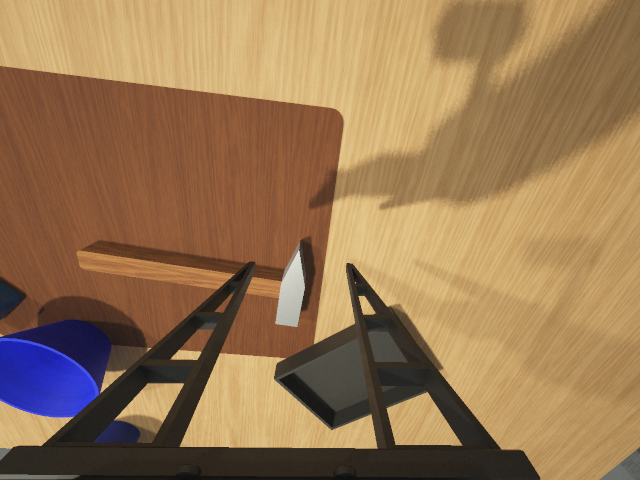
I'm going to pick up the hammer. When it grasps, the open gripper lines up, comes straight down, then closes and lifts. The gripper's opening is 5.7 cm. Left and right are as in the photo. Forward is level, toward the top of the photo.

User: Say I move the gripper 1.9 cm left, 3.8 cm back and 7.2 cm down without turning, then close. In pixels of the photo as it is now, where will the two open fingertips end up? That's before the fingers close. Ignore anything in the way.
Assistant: (258, 261) and (317, 262)

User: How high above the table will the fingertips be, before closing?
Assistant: 0.9 cm

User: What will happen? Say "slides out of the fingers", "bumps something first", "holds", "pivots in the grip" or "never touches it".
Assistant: holds
